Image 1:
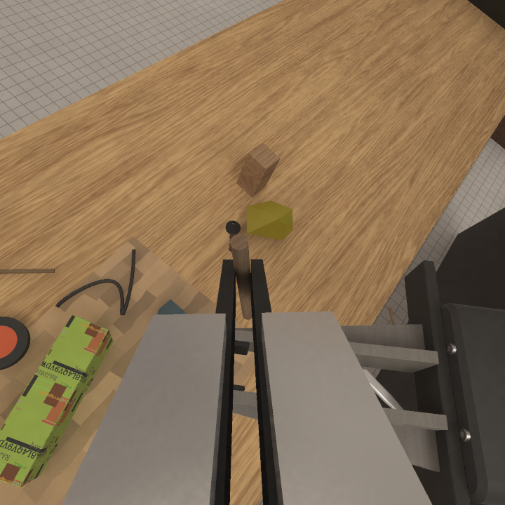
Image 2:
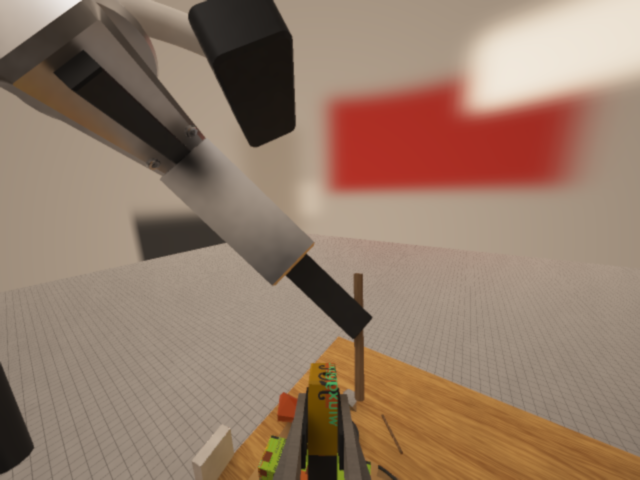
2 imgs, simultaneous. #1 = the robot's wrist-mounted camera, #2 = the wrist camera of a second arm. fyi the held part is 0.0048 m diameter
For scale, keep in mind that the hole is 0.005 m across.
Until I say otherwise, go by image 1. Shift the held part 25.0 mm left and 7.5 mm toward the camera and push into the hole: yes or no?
No. Tilt the held part's tail end 3° right, pivoting on its leading end. Then make that move, and push it straight in.
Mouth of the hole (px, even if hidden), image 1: [192, 347]
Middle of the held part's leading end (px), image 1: [248, 314]
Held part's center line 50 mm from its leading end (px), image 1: [241, 260]
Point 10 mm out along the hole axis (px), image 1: [188, 341]
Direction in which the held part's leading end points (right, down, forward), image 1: [0.03, 0.47, 0.88]
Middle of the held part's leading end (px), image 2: [359, 398]
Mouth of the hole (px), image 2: [326, 374]
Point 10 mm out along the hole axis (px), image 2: [326, 356]
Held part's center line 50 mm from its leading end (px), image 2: [358, 294]
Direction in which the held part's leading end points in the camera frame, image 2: [0.00, 1.00, -0.09]
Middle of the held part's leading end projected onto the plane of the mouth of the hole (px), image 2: [359, 398]
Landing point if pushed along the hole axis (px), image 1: [248, 314]
